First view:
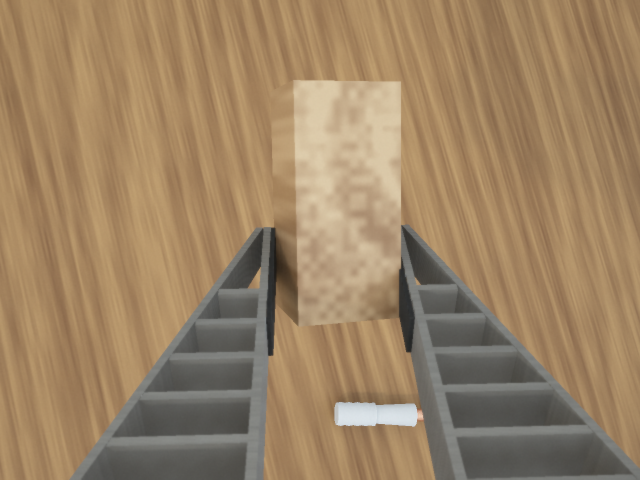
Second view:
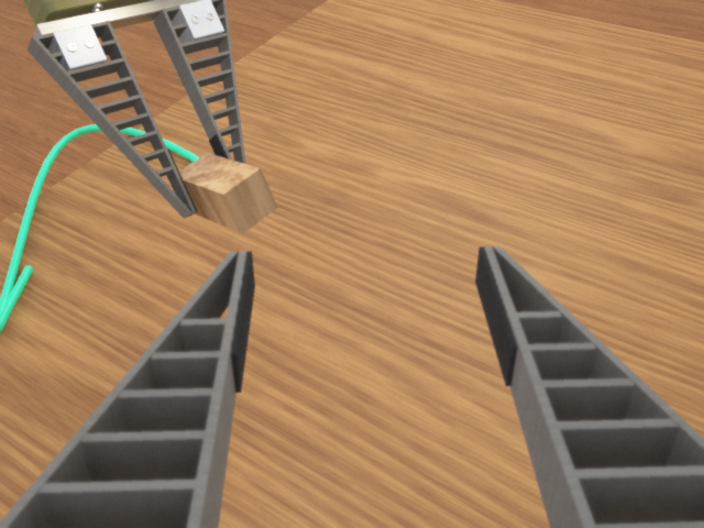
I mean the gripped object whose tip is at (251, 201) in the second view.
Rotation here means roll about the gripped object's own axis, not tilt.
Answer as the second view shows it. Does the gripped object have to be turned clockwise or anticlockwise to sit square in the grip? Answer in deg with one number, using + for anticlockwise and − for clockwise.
-14
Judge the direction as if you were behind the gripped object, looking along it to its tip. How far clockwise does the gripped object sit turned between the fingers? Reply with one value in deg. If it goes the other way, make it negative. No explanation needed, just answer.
14
